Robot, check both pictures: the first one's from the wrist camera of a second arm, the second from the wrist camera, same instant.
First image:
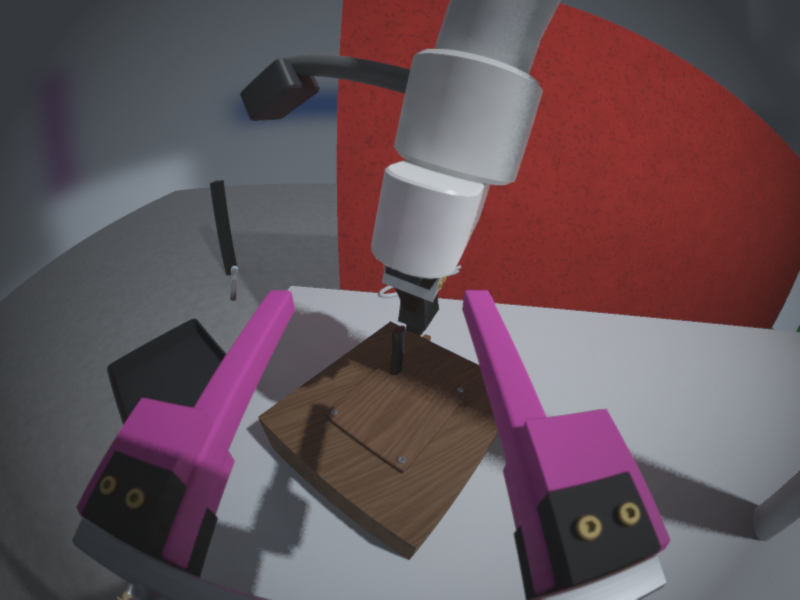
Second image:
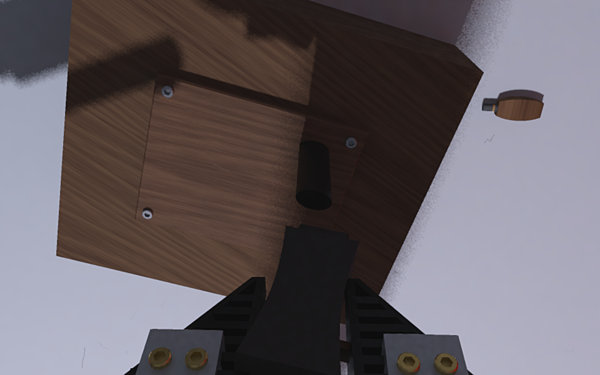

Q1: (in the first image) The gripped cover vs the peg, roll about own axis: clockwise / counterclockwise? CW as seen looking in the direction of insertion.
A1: Counterclockwise

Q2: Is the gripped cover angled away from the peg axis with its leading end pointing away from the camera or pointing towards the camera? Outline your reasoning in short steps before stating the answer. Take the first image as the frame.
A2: If it were straight, the gripped cover would be seen about 53° from end-on
It's seen about 45° from end-on
Its rear end leans 53 - 45 = 8° towards the camera, so its leading end points away from the camera
=> Away

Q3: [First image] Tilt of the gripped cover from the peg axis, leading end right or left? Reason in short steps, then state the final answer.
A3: Leading end at (418, 325)
10 mm back along its center line: (418, 315)
If it were straight, that would be at (420, 313)
The difference has a component of 1.1 px left
At about 1.51 px/mm, that's 1.1 / 1.51 = 0.7 mm
Its rear end leans asin(0.7 / 10) = 4° that way, so its leading end points right
=> Right

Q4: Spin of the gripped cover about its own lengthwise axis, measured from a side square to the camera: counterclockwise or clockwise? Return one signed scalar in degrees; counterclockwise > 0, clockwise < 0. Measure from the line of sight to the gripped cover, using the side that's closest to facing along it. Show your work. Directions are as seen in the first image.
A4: Across its leading end, its midline runs from (411, 323) to (426, 328)
Square to the camera, that would run from (410, 325) to (427, 325)
So it's rolled about 25° clockwise
=> -25

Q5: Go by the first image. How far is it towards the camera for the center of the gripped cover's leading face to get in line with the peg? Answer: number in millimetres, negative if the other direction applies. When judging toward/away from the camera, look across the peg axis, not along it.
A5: -0.8

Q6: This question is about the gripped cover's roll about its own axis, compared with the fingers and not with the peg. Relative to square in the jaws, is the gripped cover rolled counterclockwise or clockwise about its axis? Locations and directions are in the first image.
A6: Clockwise
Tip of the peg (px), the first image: (399, 329)
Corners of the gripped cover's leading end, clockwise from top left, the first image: (416, 315), (431, 320), (421, 336), (405, 330)
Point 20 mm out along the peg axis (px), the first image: (400, 306)
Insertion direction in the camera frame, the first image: [-0.06, 0.84, 0.54]
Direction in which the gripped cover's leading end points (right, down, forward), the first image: [0.03, 0.76, 0.65]
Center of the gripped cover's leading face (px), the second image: (322, 242)
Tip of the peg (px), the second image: (313, 200)
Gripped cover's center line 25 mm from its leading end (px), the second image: (310, 289)
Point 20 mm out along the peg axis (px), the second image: (313, 234)
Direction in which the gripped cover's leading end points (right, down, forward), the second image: [0.18, -0.44, 0.88]
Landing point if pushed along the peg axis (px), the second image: (321, 232)
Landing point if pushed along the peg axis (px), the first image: (418, 332)

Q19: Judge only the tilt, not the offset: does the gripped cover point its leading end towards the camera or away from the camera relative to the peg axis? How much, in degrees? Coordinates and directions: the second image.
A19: 2° away

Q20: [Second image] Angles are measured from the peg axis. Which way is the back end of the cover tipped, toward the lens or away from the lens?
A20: Toward the lens
